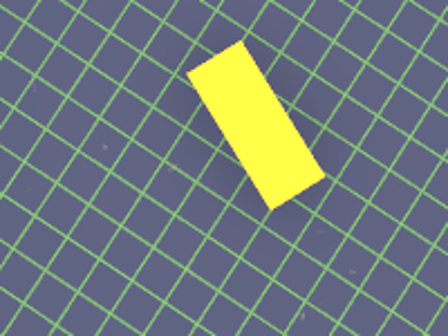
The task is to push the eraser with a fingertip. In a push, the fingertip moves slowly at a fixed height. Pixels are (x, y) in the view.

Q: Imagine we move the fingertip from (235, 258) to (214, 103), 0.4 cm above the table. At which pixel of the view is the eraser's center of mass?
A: (255, 124)

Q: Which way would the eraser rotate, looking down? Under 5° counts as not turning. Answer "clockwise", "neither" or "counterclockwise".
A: clockwise
